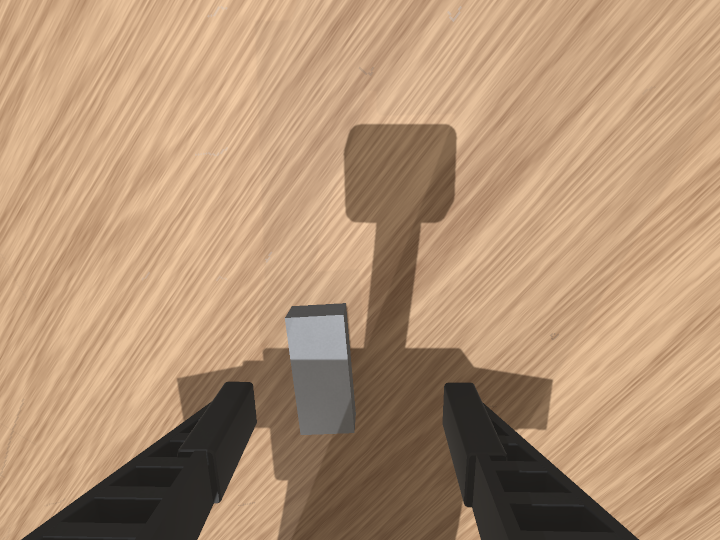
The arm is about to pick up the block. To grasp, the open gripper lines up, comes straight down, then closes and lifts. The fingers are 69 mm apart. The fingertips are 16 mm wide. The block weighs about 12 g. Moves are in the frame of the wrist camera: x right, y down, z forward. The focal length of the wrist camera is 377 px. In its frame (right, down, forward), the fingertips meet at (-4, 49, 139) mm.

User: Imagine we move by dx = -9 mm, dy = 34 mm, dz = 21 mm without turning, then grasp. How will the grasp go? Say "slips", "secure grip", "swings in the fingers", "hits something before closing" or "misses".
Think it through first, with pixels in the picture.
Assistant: Open fingertips: (249, 464) and (411, 466)
Their height above the table: 8 mm
Way in: clear.
Between the pads: nothing. They close 11 mm to the side of it.
Answer: misses
